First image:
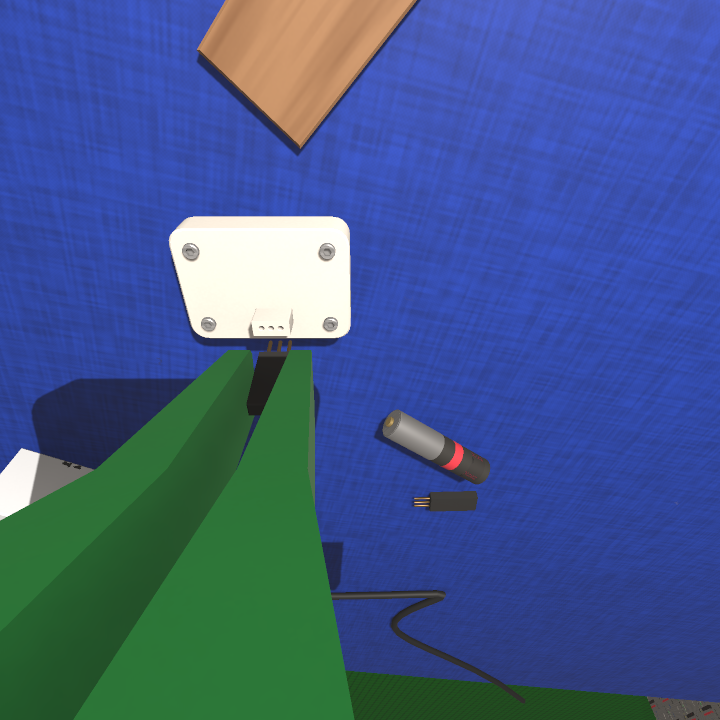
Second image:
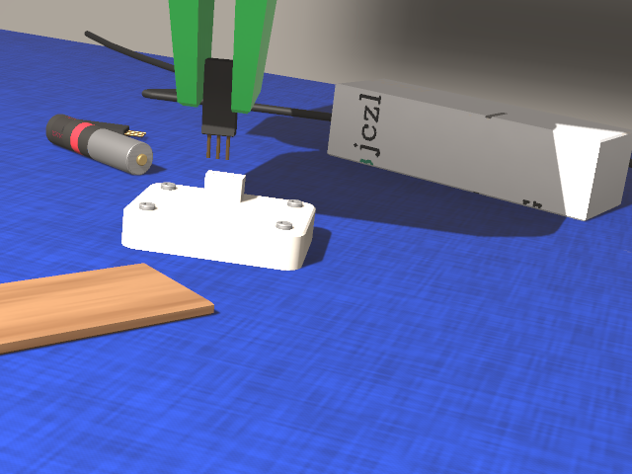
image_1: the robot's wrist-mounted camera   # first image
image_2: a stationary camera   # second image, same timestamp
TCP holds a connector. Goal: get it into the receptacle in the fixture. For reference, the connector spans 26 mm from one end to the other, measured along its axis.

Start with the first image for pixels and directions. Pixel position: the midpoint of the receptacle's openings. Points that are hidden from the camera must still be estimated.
[271, 328]

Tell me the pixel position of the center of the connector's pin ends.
[280, 342]

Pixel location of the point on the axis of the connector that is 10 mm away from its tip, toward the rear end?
[276, 365]

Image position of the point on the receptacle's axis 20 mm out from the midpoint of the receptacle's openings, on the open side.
[256, 375]

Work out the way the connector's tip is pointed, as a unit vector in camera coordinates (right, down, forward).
[-0.04, -0.60, 0.80]

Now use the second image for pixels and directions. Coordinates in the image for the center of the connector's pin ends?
[217, 158]

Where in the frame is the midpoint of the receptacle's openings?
[225, 174]

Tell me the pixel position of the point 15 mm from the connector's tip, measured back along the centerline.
[220, 102]

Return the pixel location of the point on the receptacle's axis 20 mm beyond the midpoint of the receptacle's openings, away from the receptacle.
[232, 99]

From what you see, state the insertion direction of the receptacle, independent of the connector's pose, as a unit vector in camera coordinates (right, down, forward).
[-0.11, 0.95, 0.29]

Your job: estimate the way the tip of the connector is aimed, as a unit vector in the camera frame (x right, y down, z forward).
[-0.08, 0.96, 0.29]

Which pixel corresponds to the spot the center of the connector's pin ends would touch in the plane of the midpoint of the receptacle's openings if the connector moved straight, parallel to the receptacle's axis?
[216, 171]

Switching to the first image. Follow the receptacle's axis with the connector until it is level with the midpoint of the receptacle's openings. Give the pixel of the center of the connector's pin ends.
[282, 334]

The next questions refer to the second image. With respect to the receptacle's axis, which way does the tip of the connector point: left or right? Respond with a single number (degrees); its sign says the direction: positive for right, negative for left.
2

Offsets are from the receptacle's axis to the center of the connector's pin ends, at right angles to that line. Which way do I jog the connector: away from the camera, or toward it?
toward

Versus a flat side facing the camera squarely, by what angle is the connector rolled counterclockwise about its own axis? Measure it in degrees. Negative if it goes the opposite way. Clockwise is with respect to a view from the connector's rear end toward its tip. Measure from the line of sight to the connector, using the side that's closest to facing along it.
-11

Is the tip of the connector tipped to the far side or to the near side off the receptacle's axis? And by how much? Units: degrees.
0°

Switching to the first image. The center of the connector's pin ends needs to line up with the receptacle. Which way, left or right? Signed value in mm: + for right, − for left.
-3.3

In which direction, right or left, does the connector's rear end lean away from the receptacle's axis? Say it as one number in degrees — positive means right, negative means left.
2

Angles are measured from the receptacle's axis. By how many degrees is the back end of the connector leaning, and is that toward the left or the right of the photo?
2°, toward the right.
